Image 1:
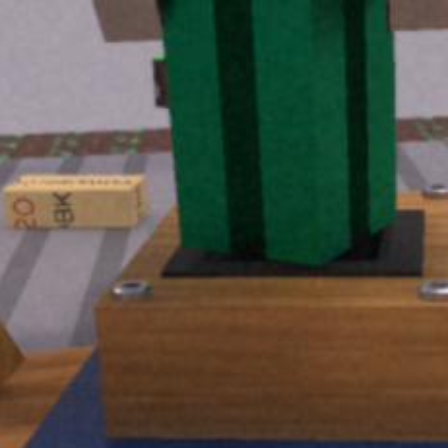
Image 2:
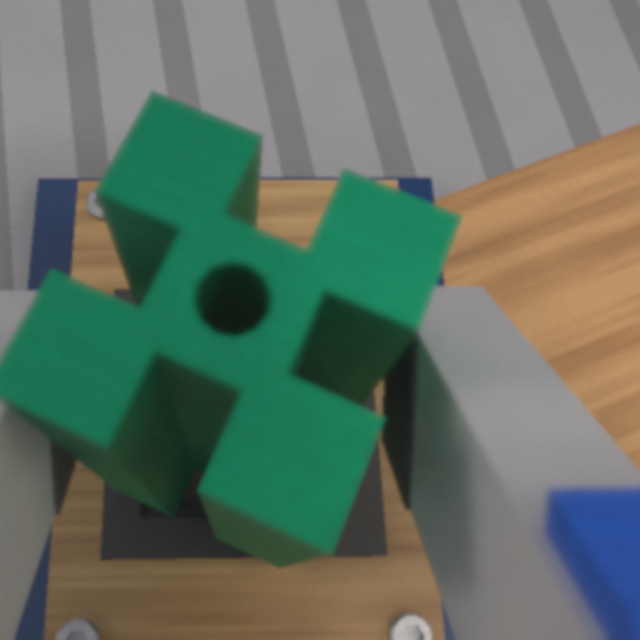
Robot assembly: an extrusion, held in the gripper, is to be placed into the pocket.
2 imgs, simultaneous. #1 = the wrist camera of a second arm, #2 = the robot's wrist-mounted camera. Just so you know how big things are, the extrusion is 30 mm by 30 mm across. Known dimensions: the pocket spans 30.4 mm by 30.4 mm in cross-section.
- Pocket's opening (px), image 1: (302, 238)
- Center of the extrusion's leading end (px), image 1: (290, 232)
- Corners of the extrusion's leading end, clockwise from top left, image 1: (180, 246), (264, 203), (396, 219), (320, 265)
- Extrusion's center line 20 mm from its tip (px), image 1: (285, 126)
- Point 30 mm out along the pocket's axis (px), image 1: (298, 78)
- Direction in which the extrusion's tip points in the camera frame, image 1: [0.06, 0.89, 0.45]
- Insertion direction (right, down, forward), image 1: [0.04, 0.92, 0.40]
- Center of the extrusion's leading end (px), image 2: (233, 442)
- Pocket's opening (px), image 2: (242, 413)
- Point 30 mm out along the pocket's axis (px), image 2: (247, 364)
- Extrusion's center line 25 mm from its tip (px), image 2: (233, 416)
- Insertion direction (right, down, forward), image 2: [-0.02, 0.43, 0.90]
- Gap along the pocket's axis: 2 mm
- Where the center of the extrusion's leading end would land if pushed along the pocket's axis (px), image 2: (233, 445)
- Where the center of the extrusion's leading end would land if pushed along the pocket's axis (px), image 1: (290, 245)
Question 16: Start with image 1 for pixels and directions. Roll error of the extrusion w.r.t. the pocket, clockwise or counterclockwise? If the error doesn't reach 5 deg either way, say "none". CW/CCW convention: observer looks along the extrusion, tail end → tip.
Clockwise
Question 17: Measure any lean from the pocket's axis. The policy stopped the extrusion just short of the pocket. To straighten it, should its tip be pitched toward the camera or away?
Its tip should be pitched toward the camera.
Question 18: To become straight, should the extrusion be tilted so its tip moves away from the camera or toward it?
It should be tilted so its tip moves toward the camera.
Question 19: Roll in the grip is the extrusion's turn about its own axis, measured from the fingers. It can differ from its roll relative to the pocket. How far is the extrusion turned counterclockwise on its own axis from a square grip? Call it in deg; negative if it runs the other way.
-25
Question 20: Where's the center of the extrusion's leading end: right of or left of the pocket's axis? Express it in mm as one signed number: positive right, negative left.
-2
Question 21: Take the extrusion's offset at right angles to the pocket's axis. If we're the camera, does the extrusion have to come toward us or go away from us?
away from us
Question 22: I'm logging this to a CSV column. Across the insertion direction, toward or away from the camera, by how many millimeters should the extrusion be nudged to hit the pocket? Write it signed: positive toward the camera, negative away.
-5
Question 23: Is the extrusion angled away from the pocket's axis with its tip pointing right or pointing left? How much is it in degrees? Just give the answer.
1 deg right
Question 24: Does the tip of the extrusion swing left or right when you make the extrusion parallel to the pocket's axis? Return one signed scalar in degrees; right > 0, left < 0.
-1
